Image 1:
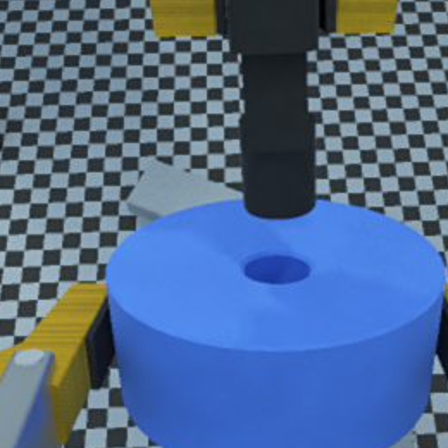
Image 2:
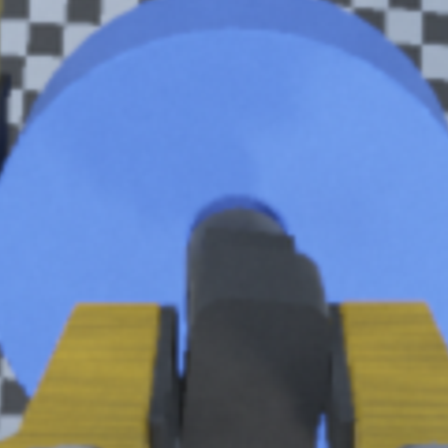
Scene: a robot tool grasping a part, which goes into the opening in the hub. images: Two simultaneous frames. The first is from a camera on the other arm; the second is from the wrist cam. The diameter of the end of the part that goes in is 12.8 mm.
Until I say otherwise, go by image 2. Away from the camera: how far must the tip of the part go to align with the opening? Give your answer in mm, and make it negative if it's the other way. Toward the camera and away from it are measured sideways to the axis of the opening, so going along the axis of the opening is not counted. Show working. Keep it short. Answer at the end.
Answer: Image 2: leading end at (238, 256), opening at (238, 246)
Image 1: leading end at (280, 206), opening at (277, 266)
Let g be the gap along the axis, d the offset away from image 2's camera, and s the offset to the right in image 2
s ≈ 0.0 mm
In image 2 it looks 1.2 mm out along the axis: 0.37 g + 0.93 d = 1.2
In image 1 it looks 10.5 mm out along the axis: 0.89 g + 0.45 d - 0.04 s = 10.5
Solving: g = 14.0 mm, d = -4.3 mm
So: 4.3
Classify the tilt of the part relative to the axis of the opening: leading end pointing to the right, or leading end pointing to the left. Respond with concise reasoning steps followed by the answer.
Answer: Leading end at (238, 256)
30 mm back along its center line: (247, 370)
If it were straight, that would be at (236, 371)
The difference has a component of 11.2 px to the right
At about 10.05 px/mm, that's 11.2 / 10.05 = 1.1 mm
Its back end leans asin(1.1 / 30) = 2° that way, so its leading end points to the left
So: left
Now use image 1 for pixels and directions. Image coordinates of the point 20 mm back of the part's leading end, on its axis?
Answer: (275, 90)
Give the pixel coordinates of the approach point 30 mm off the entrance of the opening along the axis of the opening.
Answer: (277, 108)
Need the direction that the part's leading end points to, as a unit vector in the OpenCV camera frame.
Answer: [0.04, 0.87, 0.49]
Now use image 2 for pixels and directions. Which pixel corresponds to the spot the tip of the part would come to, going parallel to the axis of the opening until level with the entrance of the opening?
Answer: (238, 214)
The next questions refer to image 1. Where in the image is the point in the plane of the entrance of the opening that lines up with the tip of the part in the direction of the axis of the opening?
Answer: (279, 276)
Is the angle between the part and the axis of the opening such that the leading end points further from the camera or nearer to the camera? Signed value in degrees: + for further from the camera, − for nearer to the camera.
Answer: 0
